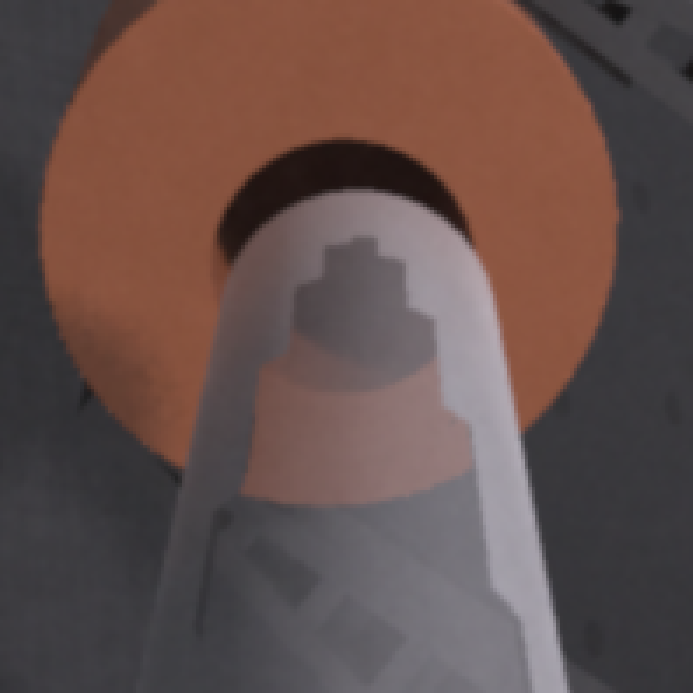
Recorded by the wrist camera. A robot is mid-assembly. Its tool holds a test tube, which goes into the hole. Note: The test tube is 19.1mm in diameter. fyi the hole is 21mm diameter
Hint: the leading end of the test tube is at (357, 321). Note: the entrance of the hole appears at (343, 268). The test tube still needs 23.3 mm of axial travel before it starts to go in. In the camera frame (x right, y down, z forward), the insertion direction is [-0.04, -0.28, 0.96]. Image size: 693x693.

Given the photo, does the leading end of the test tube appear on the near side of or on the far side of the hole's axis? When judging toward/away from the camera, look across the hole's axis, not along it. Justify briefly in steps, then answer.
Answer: Tip at (357, 321), hole at (343, 268)
Gap along the axis ≈ 23.3 mm
Pushed straight in, it lands at (345, 236)
Its miss has a component of 31.8 px to the near side
Scale that way ≈ 12.21 px/mm
Offset = 31.8 / 12.21 = 2.6 mm
Answer: near side
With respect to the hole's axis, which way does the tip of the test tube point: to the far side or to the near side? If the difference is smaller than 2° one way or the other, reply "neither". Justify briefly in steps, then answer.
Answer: If it were straight, the test tube would be seen about 17° from end-on
It's seen about 17° from end-on
Its back end leans 17 - 17 = 0°
Answer: neither
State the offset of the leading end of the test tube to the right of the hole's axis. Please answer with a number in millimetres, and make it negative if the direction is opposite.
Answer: +0.5
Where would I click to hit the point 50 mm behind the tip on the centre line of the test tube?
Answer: (353, 615)
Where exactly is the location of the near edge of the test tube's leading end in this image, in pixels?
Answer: (341, 201)
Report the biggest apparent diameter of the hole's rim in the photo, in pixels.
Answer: 265 px
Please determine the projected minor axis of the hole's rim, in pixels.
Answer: 253 px
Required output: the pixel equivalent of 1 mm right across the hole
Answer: 12.6
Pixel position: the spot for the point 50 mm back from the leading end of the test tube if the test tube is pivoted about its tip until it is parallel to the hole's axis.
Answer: (400, 617)
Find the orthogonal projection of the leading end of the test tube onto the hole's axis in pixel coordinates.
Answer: (355, 357)
